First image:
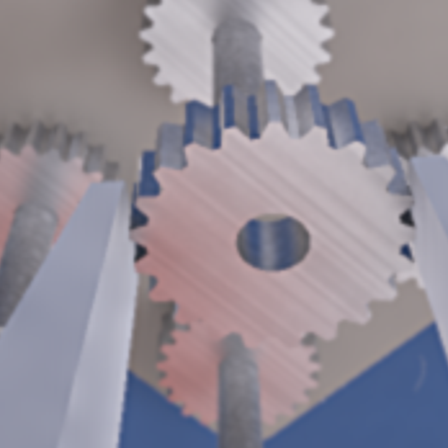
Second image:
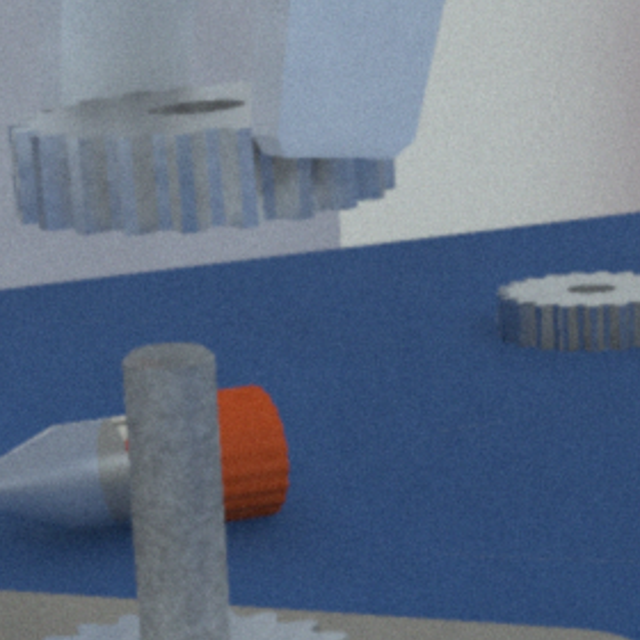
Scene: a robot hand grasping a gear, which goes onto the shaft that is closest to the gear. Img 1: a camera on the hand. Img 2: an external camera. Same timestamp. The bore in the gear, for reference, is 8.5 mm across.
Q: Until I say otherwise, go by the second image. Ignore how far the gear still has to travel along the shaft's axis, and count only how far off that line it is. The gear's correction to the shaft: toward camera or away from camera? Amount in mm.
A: Away from camera, 1 mm.
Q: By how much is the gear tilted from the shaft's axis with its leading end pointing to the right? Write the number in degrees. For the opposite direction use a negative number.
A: 1
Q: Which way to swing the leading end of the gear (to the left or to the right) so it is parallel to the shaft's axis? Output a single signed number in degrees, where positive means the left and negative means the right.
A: 1
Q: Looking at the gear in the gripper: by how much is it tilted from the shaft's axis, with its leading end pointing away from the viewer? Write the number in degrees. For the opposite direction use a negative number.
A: 1
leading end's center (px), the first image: (268, 193)
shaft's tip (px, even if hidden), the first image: (241, 146)
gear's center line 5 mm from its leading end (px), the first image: (271, 223)
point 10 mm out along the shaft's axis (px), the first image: (244, 194)
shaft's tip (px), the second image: (168, 350)
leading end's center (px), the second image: (203, 199)
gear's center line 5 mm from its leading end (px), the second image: (199, 142)
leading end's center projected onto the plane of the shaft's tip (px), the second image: (212, 351)
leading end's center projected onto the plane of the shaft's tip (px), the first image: (262, 127)
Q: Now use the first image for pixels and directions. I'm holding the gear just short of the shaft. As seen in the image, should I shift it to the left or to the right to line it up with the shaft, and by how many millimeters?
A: To the left, 3 mm
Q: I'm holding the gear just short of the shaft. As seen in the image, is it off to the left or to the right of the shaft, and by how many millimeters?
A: To the right, 3 mm
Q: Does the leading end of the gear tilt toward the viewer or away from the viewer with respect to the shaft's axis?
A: toward
